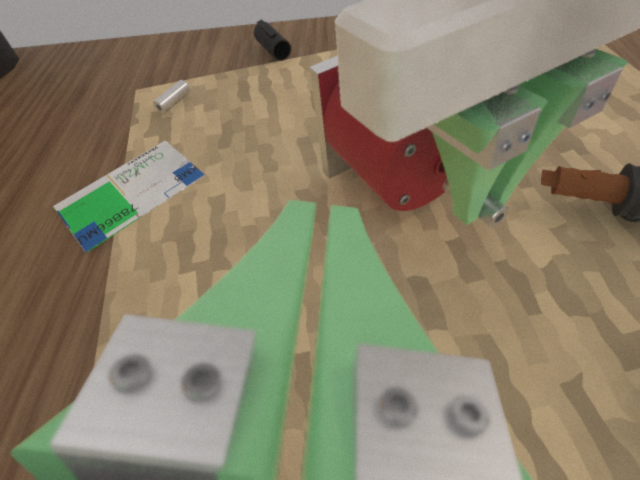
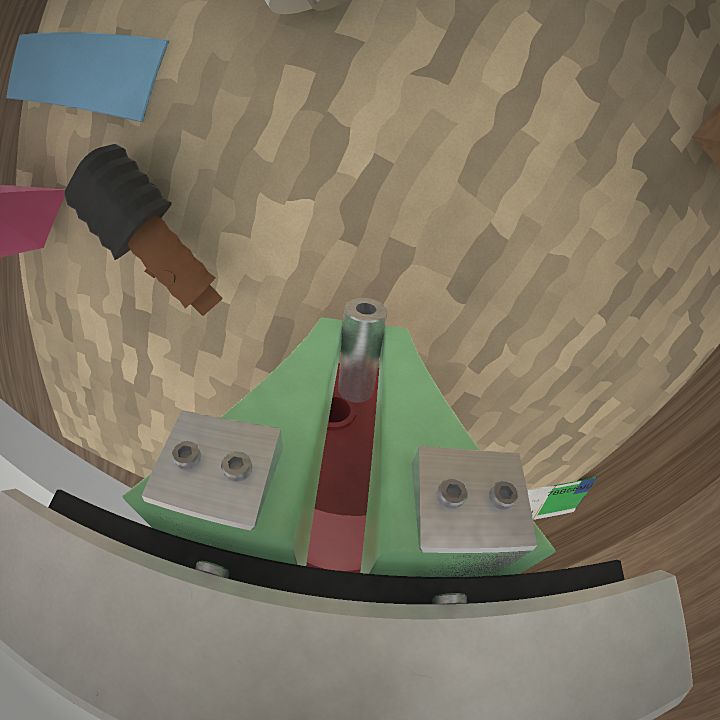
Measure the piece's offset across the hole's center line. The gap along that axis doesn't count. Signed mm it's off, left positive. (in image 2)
-7 mm
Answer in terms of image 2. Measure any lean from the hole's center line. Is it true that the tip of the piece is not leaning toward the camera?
Yes
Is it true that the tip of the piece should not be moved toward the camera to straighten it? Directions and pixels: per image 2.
No
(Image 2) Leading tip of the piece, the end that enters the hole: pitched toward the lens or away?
Away
